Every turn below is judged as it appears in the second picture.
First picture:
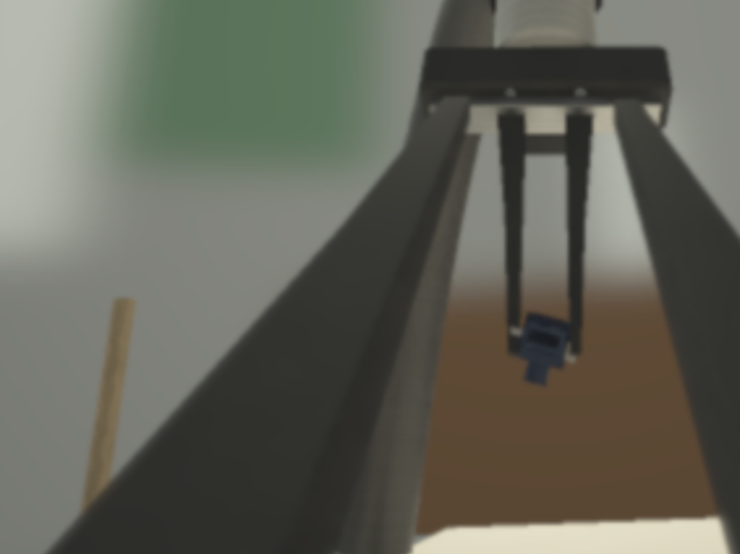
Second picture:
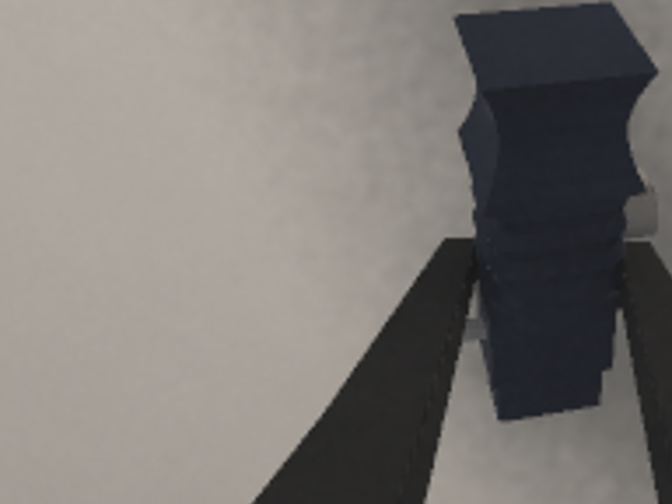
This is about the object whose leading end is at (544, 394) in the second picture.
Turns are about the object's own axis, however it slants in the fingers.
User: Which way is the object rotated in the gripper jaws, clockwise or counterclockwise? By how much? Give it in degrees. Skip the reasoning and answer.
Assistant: 14° counterclockwise
